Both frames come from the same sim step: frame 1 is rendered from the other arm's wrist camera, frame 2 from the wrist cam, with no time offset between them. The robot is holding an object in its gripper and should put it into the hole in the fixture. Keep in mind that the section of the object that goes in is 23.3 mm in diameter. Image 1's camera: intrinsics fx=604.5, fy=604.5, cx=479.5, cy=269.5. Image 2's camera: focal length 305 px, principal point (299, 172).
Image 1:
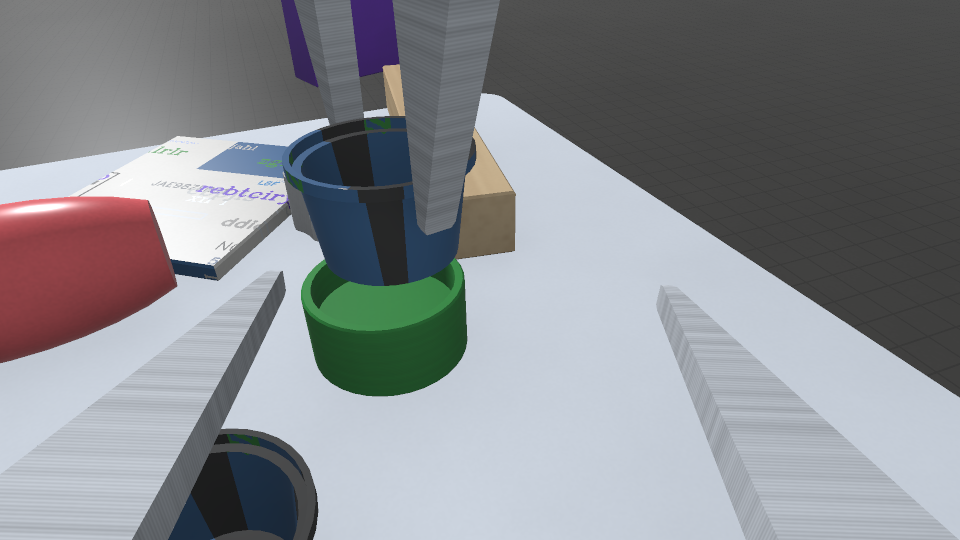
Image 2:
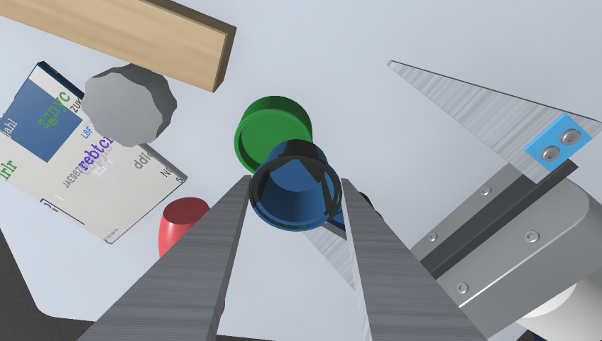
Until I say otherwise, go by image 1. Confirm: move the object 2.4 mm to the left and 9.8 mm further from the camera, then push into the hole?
Yes. It's already straight, so go ahead.
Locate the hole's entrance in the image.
(383, 280)
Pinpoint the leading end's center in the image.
(392, 248)
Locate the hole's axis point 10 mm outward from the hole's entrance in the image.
(377, 237)
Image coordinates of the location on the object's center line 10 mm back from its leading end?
(386, 197)
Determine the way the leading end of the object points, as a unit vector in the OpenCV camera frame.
[0.02, 0.84, 0.55]
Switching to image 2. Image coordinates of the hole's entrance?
(273, 147)
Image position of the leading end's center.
(297, 167)
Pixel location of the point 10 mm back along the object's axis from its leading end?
(296, 181)
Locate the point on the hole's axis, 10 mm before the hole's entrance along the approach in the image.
(271, 159)
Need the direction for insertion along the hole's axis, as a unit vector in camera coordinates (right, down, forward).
[0.01, -0.53, 0.85]
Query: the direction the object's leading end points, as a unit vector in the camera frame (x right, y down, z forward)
[0.02, -0.53, 0.85]
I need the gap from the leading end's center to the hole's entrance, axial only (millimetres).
13.1
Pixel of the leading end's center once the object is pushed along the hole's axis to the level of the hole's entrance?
(297, 150)
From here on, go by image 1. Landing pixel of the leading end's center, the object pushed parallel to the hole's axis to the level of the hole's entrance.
(399, 307)
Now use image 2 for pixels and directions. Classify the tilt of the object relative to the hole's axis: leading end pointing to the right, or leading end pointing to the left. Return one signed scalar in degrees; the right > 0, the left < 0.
0.6
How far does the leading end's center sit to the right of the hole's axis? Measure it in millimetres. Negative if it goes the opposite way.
10.1
